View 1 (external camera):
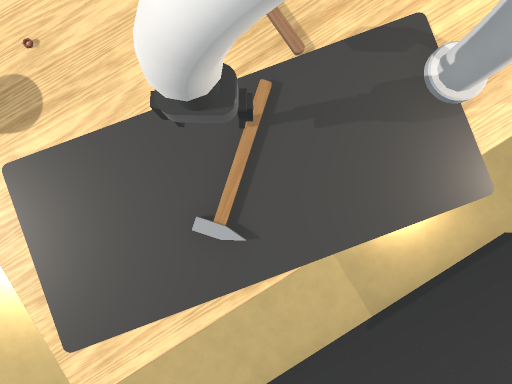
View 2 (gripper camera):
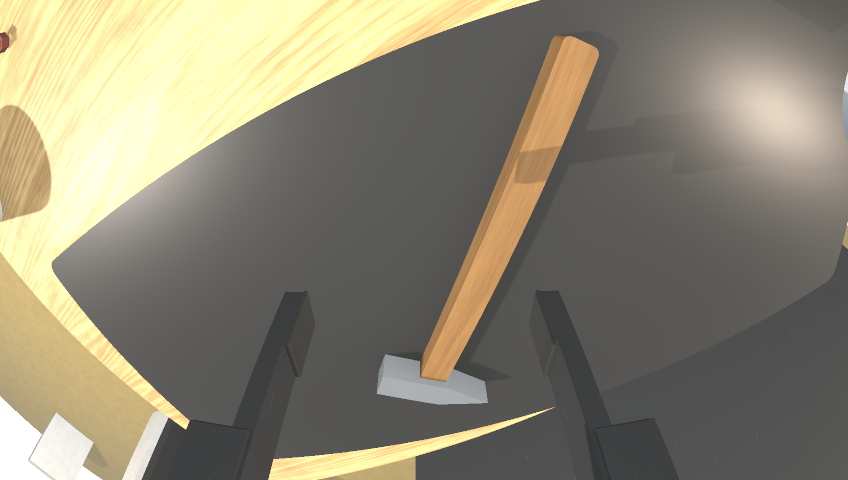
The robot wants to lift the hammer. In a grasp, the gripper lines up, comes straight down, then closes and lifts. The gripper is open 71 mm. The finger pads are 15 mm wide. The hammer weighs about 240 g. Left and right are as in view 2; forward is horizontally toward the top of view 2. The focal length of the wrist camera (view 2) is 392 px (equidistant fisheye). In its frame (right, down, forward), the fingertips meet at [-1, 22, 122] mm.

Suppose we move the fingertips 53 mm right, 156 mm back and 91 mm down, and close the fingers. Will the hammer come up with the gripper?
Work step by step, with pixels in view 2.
Open fingertips: [445, 384] and [536, 379]
Their height above the table: 2 mm
Way in: a finger hits the hammer at [446, 403].
Answer: No.

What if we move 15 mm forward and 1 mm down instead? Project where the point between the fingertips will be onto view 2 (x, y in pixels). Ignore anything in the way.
[421, 270]

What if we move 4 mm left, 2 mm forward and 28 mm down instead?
[409, 253]
